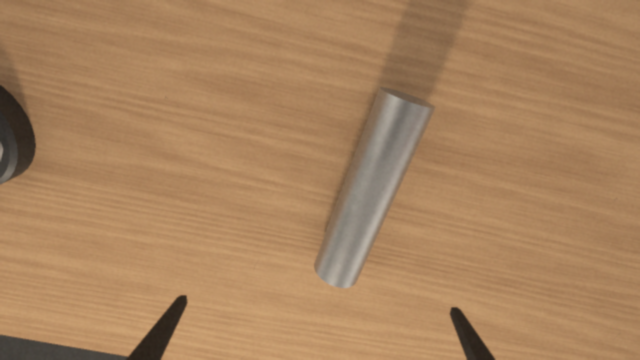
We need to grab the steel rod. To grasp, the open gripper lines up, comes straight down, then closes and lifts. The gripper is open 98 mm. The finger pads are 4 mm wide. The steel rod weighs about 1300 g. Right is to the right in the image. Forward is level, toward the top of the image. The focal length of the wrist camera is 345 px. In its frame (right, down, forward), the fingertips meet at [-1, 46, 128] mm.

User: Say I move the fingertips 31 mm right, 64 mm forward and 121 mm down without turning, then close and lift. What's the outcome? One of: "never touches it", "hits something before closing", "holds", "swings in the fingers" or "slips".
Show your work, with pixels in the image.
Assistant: Open fingertips: [295, 75] and [455, 81]
Their height above the table: 28 mm
Way in: clear.
Between the pads: nothing. They close 6 mm to the side of it.
Answer: never touches it
